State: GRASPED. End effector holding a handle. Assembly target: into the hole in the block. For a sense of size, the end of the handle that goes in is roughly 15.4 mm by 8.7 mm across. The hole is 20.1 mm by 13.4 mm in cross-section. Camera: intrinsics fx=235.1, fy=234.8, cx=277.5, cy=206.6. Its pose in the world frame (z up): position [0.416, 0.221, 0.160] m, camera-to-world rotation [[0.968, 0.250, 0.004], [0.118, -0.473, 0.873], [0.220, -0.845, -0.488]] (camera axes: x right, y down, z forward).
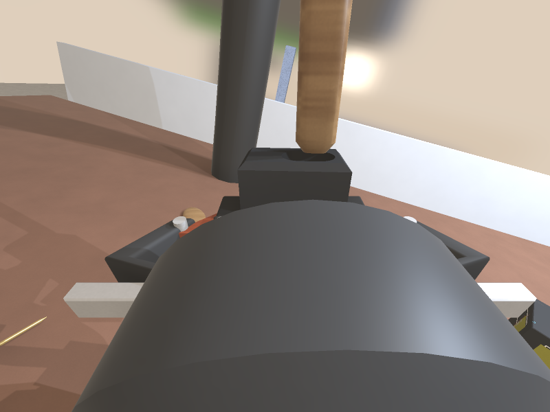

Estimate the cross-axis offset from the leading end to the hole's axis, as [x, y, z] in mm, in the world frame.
[-2.4, -5.7, -0.5]

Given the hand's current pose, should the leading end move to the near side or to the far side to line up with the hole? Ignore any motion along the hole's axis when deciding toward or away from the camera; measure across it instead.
near side

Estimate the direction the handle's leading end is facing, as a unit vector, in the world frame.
[0.22, 0.03, -0.97]

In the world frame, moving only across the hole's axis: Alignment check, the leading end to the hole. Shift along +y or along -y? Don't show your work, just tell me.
-y

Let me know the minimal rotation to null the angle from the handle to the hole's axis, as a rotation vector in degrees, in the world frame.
[-2, 0, 0]
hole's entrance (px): (308, 155)
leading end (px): (314, 151)
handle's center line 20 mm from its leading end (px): (318, 95)
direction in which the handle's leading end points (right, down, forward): [0.00, 0.87, 0.50]
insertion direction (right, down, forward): [0.00, 0.88, 0.48]

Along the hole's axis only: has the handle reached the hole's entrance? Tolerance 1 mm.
yes
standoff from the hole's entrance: 0 mm
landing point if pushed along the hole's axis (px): (314, 152)
